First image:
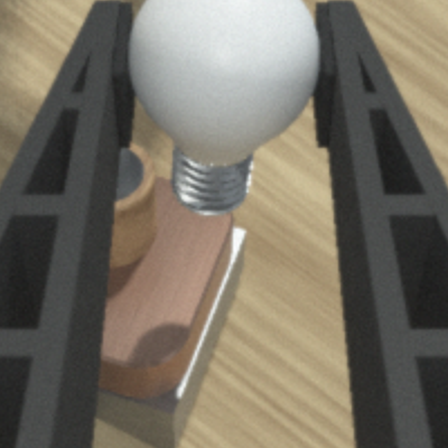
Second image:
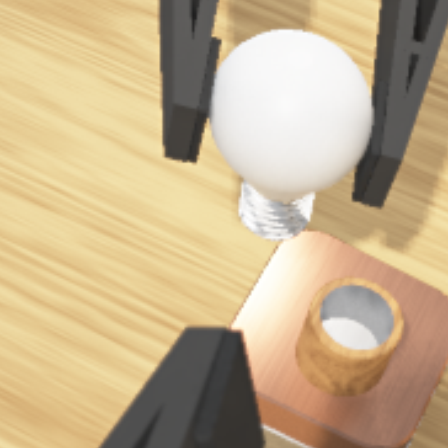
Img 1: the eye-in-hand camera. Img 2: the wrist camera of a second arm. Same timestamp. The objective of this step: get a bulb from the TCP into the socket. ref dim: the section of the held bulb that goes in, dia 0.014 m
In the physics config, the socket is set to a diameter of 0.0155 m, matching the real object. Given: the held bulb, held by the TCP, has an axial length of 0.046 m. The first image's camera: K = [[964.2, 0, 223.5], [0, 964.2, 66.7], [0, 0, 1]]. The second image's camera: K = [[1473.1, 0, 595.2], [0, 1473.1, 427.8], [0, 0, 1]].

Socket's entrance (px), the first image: (104,173)
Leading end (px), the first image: (209,187)
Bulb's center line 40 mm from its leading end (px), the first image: (228,14)
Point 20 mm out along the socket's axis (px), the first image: (97,98)
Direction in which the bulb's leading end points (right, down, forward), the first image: [-0.08, 0.73, 0.68]
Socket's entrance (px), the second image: (357,316)
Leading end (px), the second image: (274,214)
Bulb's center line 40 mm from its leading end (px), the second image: (296,82)
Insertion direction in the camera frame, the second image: [-0.34, 0.44, 0.83]
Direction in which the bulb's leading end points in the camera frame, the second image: [-0.28, 0.47, 0.84]
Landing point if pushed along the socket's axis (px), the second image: (265,244)
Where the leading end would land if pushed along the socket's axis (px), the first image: (209,227)
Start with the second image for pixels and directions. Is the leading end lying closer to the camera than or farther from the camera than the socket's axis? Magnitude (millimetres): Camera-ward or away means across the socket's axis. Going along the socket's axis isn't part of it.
Farther, 9.3 mm
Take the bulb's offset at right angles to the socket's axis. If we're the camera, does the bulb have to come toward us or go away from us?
toward us
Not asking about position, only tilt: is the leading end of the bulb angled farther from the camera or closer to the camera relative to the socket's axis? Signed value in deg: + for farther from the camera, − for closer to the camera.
0
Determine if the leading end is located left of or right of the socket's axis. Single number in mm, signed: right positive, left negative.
-22.4
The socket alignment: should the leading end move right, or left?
Right
